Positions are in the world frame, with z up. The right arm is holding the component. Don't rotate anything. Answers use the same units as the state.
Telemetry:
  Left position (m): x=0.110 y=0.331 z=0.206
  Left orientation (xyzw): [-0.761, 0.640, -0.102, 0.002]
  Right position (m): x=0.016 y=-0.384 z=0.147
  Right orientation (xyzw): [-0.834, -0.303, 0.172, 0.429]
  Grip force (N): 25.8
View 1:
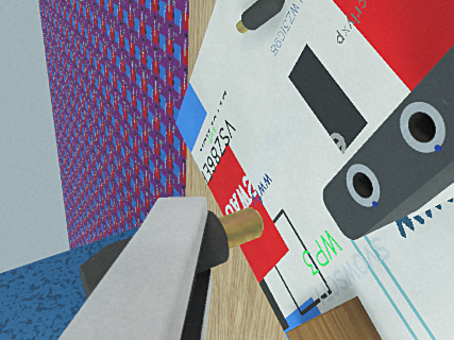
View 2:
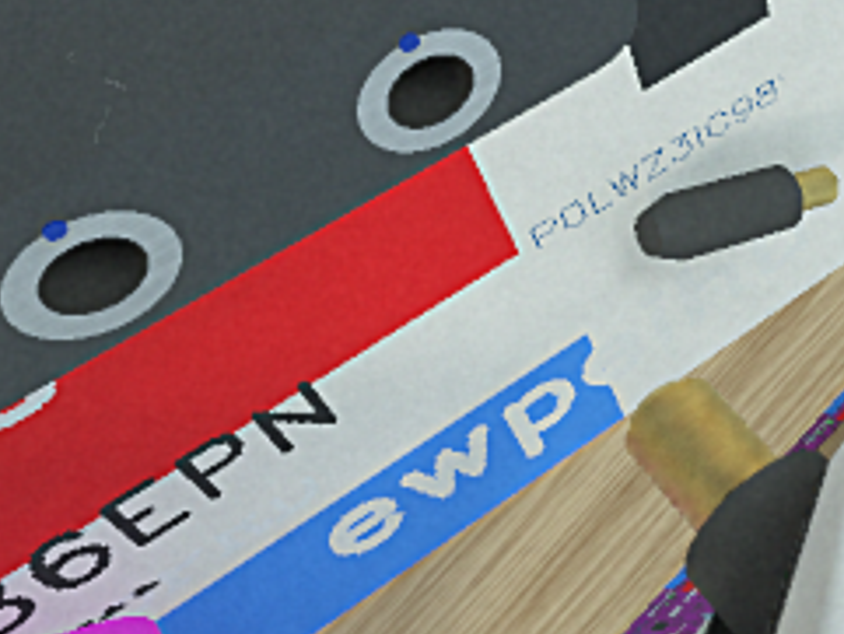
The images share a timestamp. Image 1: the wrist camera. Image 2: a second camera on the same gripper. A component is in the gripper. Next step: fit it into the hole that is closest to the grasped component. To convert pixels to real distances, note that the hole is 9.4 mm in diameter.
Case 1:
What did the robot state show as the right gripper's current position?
x=0.016 y=-0.384 z=0.147

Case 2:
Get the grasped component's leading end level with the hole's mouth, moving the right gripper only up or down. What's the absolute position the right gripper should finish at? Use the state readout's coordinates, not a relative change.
x=0.016 y=-0.384 z=0.102

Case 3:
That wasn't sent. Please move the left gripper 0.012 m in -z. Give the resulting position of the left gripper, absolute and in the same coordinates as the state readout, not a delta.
x=0.110 y=0.331 z=0.194
